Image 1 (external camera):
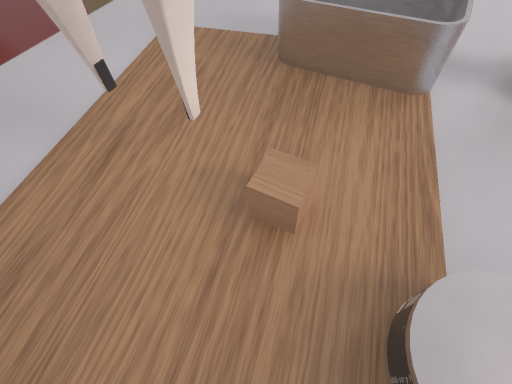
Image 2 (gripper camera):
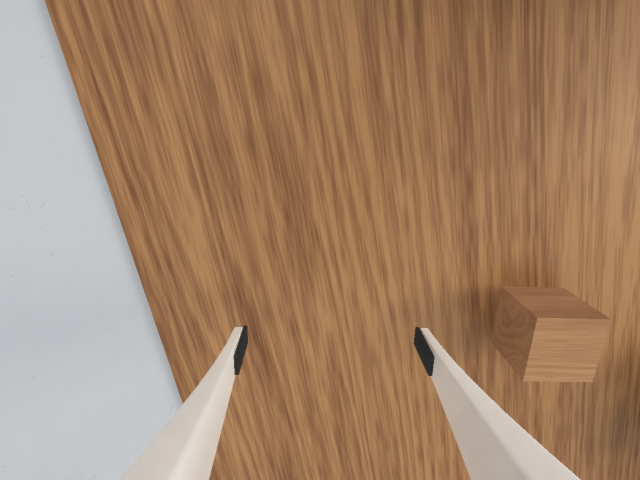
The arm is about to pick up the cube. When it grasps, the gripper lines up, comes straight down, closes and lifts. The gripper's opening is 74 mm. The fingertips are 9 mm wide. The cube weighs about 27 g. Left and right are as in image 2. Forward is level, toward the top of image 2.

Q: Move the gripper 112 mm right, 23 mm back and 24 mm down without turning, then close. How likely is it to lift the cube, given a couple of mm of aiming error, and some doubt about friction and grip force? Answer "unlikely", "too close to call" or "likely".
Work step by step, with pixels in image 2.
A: Open fingertips: [471, 345] and [609, 346]
Their height above the table: 21 mm
Way in: clear.
The fingers overlap it by 14 mm from their tips.
Width at the pads: 35 mm
Once gripped, the pads press on it head-on.
Weight: about 27 g
Center of mass: [544, 331], 6 mm horizontally from the middle of where it's gripped
The pads can hold that.
Answer: likely
